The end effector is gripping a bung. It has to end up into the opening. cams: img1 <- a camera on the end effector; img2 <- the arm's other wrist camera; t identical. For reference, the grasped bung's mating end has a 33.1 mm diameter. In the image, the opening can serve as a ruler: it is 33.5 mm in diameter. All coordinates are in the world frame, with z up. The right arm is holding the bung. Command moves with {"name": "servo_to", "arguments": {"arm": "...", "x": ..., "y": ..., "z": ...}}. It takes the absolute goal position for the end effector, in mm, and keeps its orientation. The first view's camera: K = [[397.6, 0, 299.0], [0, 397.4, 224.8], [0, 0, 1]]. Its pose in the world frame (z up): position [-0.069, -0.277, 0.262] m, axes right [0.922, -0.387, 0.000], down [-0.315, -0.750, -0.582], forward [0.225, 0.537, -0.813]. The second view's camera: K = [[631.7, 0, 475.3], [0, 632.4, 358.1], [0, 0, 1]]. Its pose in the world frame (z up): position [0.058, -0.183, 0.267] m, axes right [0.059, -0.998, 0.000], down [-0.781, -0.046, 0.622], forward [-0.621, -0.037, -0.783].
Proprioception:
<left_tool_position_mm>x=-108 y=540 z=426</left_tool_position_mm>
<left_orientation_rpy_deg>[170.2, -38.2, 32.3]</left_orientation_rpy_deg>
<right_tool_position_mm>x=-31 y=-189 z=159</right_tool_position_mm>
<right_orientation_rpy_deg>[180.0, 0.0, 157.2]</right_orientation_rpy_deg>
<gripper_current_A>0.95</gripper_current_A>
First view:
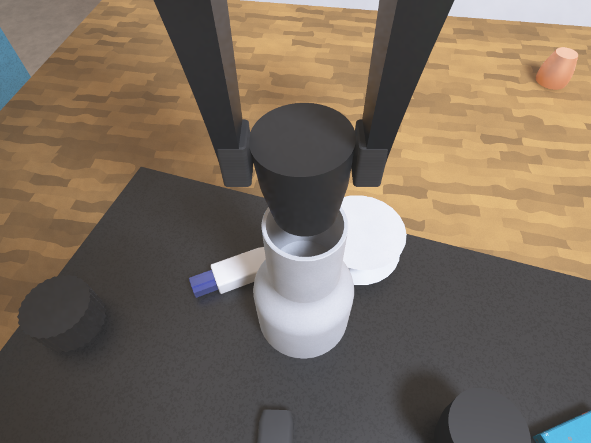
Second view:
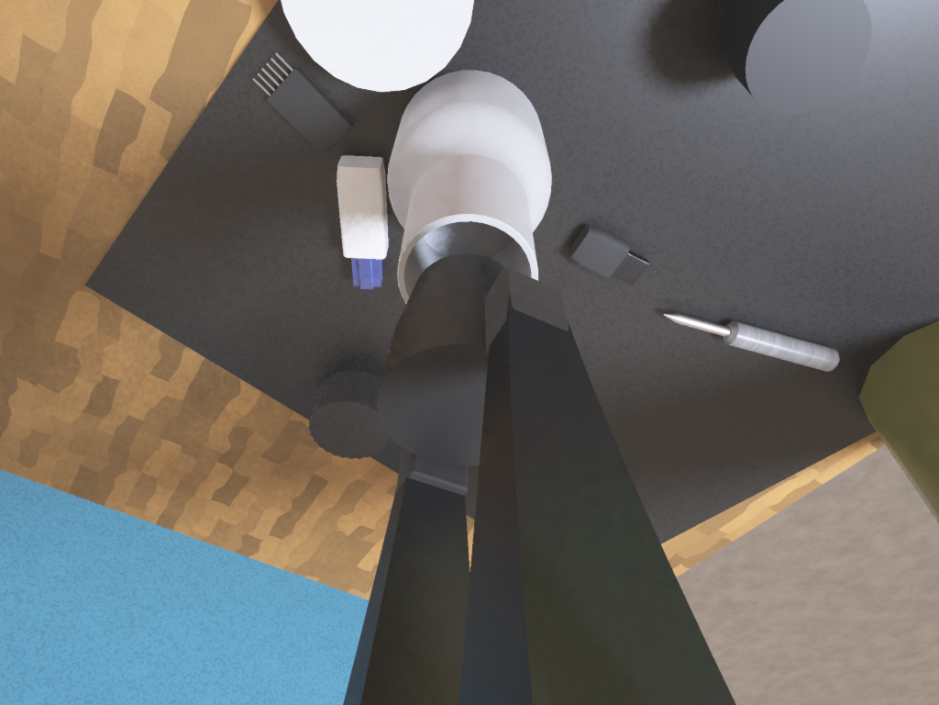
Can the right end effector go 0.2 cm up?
{"name": "servo_to", "arguments": {"arm": "right", "x": -31, "y": -189, "z": 161}}

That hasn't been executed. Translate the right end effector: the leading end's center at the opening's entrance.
{"name": "servo_to", "arguments": {"arm": "right", "x": -31, "y": -189, "z": 149}}
